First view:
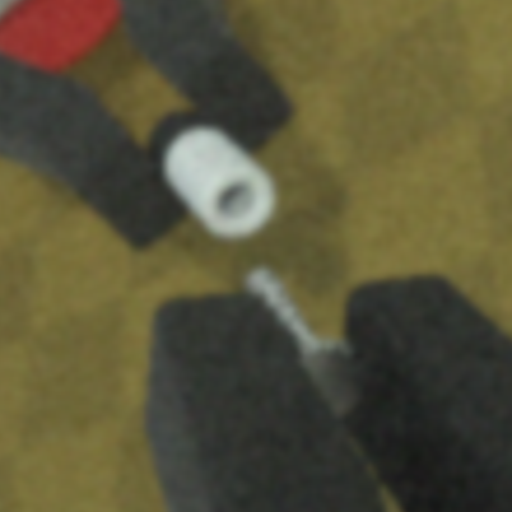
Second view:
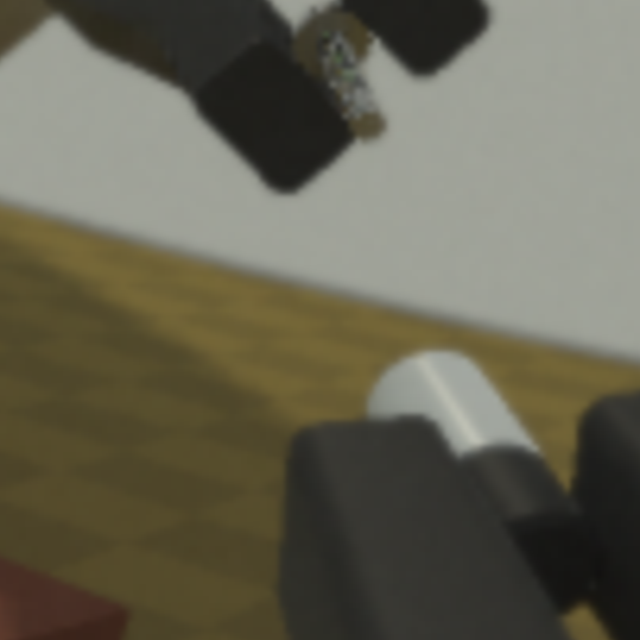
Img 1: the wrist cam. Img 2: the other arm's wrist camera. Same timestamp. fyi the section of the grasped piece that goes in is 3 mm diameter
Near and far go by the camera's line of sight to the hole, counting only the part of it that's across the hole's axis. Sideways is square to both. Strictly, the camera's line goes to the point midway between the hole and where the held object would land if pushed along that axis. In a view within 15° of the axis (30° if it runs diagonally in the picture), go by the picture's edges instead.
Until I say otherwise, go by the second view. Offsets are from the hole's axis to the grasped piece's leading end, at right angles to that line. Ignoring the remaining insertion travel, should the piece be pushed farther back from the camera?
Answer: Yes.
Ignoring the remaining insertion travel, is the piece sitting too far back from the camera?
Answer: No.
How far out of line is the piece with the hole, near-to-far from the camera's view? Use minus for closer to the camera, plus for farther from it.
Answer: -5.7 mm
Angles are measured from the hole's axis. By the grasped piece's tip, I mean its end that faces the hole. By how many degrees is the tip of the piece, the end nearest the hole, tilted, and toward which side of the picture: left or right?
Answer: 6° to the left
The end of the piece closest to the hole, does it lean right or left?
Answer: It leans left.
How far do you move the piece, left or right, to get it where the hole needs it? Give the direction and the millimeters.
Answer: 8.3 mm left
